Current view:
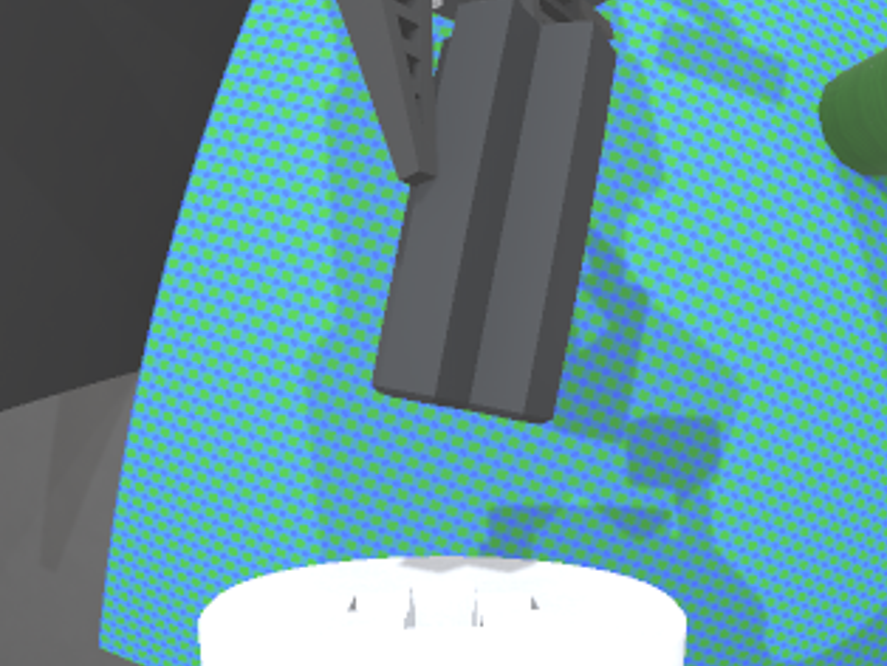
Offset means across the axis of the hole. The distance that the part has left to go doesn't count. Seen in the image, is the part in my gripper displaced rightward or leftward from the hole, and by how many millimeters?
Rightward, 2 mm

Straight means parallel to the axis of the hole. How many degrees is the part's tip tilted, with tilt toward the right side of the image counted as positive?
-11°

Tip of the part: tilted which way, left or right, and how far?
11° to the left

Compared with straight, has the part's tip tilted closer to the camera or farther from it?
Farther from the camera.

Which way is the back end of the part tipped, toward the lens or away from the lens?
Toward the lens

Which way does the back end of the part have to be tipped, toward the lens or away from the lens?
Away from the lens
